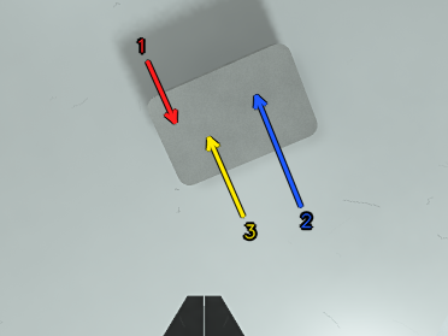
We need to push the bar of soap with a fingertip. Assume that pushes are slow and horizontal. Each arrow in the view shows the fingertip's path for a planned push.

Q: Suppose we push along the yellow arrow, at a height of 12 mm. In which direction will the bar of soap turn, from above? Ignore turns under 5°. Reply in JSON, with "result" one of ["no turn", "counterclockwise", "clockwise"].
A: {"result": "clockwise"}
